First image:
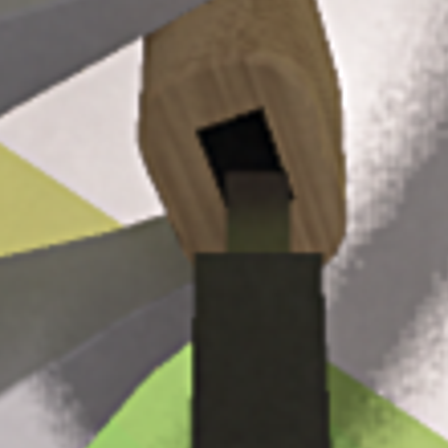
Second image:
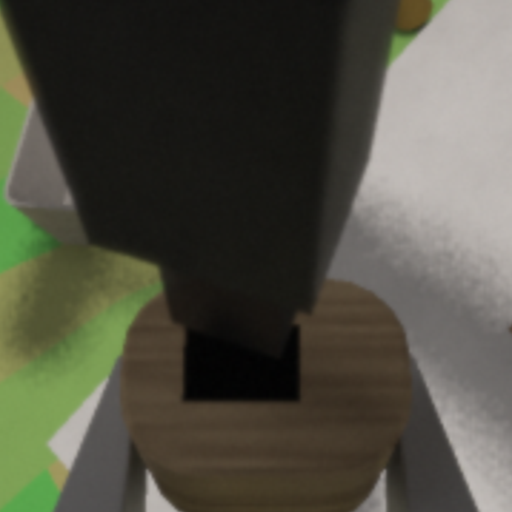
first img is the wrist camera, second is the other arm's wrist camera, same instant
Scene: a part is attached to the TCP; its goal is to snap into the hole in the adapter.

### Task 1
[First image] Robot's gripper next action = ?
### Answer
Roll the part 20° counterclockwise, as seen from its back end. Shift the part 1.3 mm left and 0.5 mm farther from the camera. Then push it straight in.
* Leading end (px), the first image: (257, 214)
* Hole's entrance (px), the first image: (246, 165)
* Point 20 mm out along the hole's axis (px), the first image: (244, 285)
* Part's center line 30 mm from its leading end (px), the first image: (259, 412)
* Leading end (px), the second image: (239, 308)
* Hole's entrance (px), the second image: (241, 362)
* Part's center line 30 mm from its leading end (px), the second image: (222, 69)
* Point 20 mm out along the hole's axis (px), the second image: (234, 264)
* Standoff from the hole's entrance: 9.1 mm
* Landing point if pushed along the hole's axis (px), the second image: (241, 348)
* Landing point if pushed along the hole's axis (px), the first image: (258, 161)
